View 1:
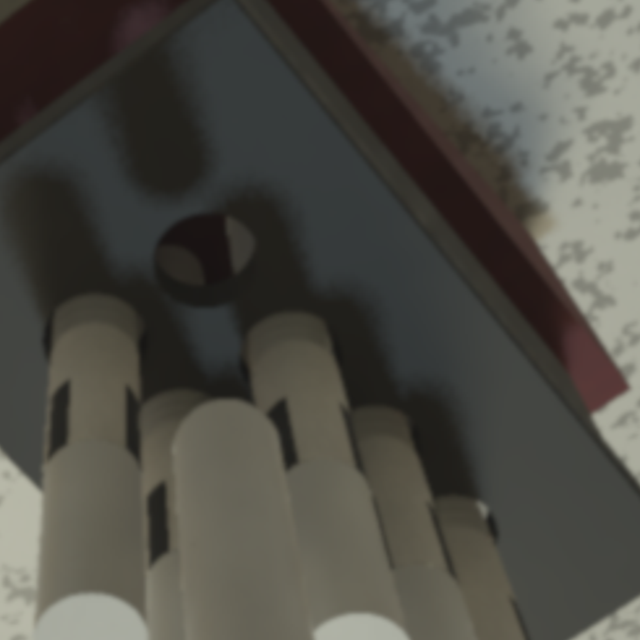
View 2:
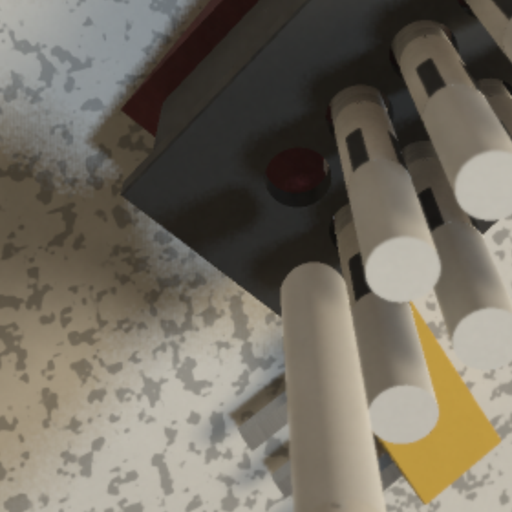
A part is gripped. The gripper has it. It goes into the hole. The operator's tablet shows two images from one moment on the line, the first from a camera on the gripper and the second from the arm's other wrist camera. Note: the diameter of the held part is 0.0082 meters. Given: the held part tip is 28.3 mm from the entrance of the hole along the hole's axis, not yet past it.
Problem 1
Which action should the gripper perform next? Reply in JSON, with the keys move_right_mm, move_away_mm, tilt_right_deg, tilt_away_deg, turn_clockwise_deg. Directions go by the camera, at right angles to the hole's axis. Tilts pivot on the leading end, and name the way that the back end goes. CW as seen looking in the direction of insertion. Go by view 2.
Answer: {"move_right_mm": -0.3, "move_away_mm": -0.3, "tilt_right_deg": 0, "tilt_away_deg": 0, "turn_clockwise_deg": 0}
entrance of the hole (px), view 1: (205, 261)
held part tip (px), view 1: (225, 440)
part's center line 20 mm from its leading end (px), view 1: (247, 624)
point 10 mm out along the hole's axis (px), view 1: (212, 315)
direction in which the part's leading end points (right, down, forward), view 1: [-0.03, -0.31, 0.95]
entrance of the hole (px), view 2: (298, 177)
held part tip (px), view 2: (313, 288)
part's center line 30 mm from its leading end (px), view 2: (335, 477)
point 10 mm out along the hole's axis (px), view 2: (301, 211)
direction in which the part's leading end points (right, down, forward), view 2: [-0.03, -0.31, 0.95]
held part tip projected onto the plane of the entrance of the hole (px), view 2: (300, 179)
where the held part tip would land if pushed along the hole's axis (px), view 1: (202, 264)
